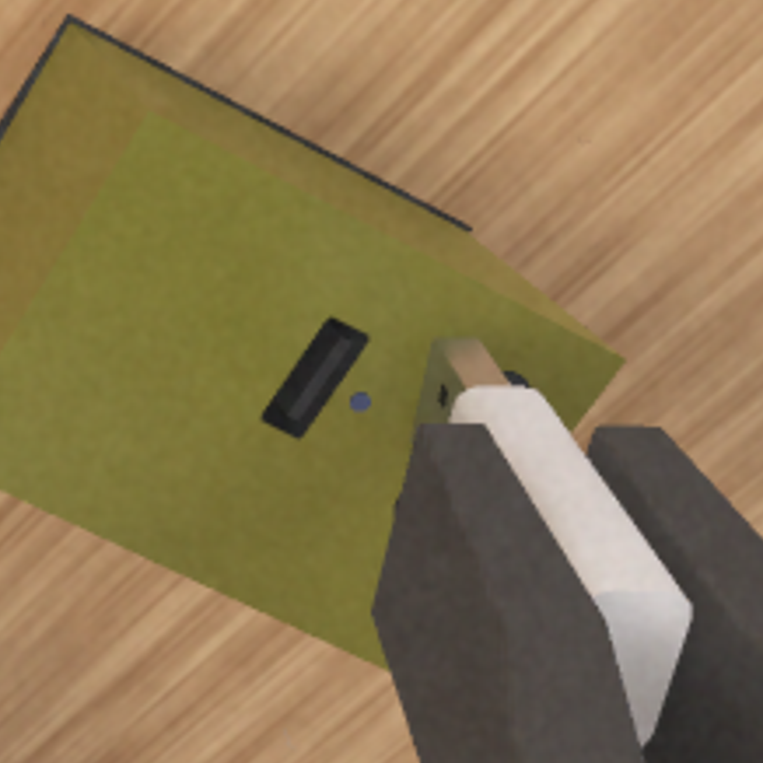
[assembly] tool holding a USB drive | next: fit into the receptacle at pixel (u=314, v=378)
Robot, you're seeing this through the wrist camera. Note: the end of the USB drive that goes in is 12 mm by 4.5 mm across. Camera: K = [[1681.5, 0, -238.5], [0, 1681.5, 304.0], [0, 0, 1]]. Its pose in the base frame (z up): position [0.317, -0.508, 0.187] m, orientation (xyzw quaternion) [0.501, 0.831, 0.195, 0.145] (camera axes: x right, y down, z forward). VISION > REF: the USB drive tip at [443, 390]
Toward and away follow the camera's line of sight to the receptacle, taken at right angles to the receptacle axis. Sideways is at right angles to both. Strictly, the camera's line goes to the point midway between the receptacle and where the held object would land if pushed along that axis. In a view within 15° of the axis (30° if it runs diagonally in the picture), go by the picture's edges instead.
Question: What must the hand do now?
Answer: Swing the USB drive's rear end 7° right, pivoting on its leading end. Twist it 27° clockwise, as seen from its rear end. Shift the USB drive 0.009 m left and 0.008 m toward the camera. Then push it straight in.
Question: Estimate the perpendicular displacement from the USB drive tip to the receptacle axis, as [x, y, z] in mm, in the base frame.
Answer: [5.2, -10.5, 0.7]
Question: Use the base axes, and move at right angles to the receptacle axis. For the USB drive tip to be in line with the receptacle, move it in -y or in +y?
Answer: -y
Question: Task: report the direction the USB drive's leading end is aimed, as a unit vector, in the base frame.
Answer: [0.01, 0.01, -1.00]
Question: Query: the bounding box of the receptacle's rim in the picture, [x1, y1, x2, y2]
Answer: [257, 314, 372, 440]
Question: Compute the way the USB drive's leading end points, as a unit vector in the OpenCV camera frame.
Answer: [0.05, -0.46, 0.89]
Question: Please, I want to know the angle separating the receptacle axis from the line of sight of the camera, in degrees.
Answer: 30°
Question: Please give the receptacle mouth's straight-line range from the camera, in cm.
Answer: 17.5 cm
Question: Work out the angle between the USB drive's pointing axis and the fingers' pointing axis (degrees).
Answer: 4°
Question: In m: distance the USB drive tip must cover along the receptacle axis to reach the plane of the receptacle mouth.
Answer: 0.003 m
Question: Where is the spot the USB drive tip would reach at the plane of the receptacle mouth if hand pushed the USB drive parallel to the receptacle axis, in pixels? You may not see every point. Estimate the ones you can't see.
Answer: [432, 379]
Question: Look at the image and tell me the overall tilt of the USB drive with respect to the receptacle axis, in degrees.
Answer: 7°
